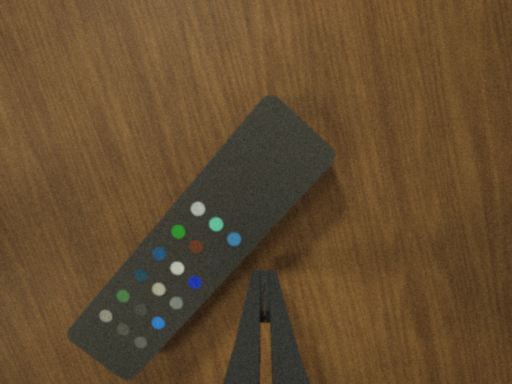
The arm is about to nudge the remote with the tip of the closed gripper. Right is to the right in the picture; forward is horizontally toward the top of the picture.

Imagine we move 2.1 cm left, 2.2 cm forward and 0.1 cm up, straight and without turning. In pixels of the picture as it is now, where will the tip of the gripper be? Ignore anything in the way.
(226, 237)

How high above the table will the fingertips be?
1.1 cm

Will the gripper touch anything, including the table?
Yes.
